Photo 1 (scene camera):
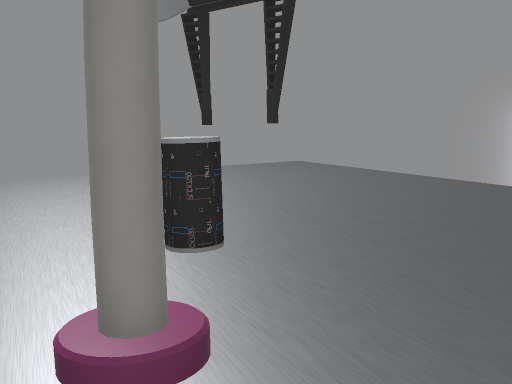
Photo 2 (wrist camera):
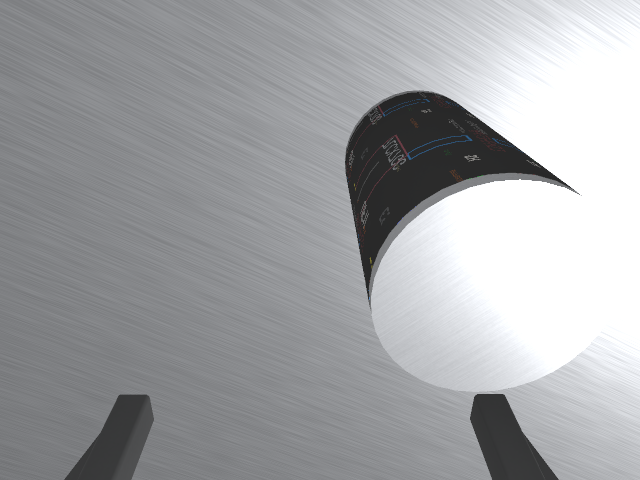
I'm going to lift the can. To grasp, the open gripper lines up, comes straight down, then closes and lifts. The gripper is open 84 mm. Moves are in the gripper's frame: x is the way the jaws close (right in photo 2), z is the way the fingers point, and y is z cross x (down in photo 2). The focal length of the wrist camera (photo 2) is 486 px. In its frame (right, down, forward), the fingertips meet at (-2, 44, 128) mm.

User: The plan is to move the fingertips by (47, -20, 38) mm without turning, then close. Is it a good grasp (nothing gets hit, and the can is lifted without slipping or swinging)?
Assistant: Yes

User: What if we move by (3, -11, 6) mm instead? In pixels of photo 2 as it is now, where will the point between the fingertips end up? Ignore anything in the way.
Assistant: (323, 358)

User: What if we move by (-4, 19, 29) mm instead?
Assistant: (301, 383)
